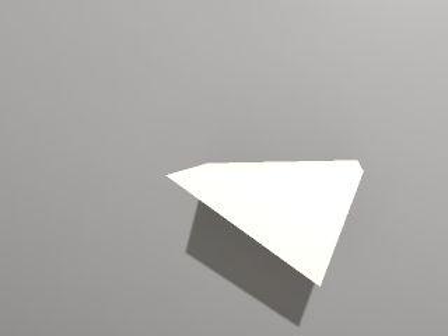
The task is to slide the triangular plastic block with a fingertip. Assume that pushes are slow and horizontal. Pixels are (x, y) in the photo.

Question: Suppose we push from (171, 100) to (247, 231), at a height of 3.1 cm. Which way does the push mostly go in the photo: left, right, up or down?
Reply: down

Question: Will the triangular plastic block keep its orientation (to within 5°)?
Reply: No.
